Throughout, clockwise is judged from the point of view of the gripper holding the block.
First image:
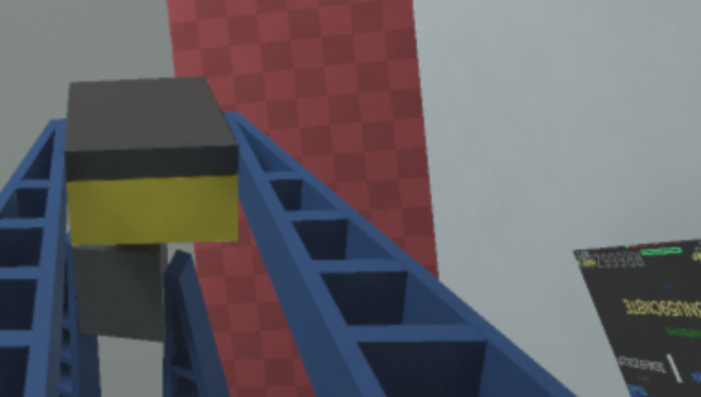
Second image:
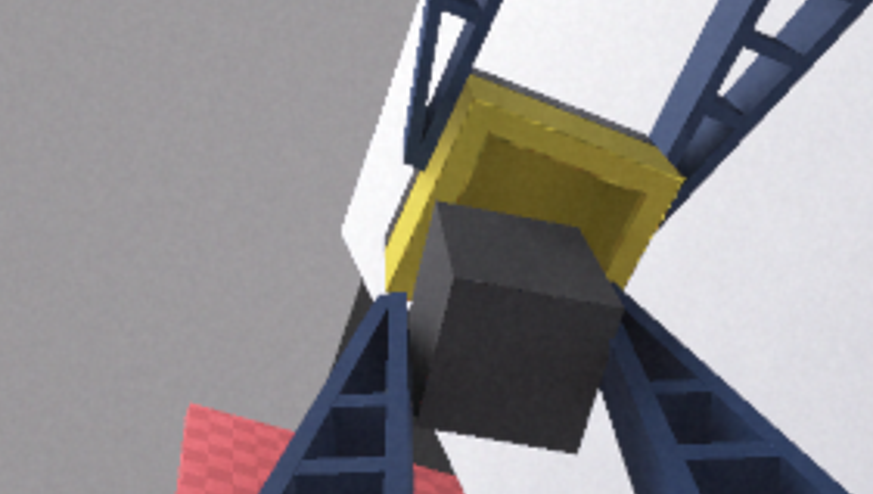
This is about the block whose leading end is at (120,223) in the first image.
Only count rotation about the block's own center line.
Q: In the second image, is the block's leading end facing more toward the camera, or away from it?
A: away
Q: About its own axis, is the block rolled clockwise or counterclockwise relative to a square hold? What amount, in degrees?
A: 16° clockwise
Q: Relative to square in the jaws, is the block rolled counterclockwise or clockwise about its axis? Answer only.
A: clockwise
